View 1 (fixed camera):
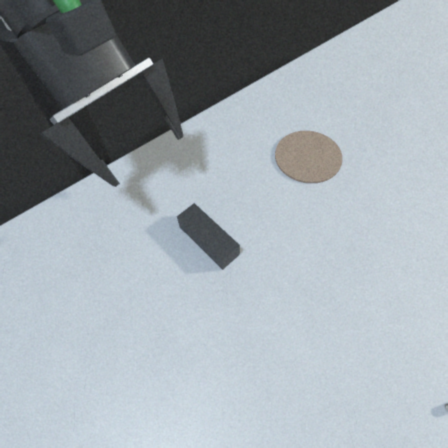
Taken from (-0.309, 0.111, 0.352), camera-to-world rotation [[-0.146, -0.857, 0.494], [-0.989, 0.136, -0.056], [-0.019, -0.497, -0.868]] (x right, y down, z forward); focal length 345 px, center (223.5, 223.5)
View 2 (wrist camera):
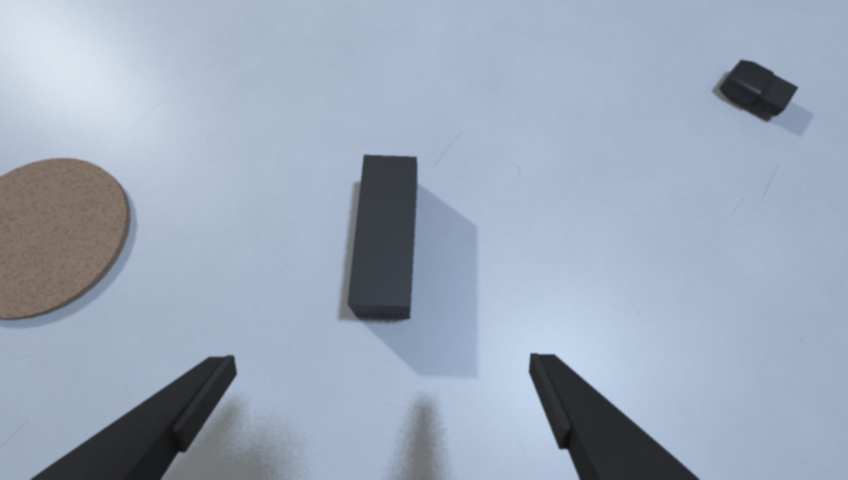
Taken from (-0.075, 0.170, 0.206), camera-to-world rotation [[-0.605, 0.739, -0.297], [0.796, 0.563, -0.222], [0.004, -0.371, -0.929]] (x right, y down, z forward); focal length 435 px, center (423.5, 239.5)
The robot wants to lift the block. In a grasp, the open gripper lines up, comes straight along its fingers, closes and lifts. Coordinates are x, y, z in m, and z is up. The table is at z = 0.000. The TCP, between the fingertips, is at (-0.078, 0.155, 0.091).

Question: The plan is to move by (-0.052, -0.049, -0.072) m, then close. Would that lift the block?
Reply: Yes

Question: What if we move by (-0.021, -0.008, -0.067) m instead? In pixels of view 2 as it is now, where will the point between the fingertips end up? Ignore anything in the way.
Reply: (412, 326)

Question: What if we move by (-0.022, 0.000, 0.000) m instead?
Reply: (435, 294)

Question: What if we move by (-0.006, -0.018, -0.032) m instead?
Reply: (361, 325)

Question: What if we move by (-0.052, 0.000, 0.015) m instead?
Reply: (505, 190)

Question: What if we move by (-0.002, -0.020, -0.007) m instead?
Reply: (333, 316)

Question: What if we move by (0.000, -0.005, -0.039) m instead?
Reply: (380, 365)

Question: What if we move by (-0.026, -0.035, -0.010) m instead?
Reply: (349, 228)

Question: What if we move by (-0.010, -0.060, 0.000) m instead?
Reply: (245, 207)
